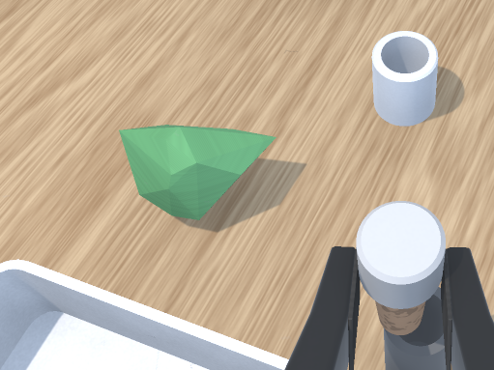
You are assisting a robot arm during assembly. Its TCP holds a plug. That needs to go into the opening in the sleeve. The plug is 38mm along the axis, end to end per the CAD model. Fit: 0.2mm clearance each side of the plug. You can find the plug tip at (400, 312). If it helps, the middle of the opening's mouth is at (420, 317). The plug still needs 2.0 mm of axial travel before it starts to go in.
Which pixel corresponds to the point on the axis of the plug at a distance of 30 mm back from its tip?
(400, 256)

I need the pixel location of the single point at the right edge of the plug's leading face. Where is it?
(422, 313)

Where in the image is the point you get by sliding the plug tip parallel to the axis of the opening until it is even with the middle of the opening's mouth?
(400, 315)

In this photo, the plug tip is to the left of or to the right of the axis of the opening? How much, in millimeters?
Left, 4.7 mm

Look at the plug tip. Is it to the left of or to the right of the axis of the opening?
Left

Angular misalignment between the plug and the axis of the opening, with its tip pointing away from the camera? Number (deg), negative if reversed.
-1

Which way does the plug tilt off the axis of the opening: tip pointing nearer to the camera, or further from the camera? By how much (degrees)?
Nearer, 1°
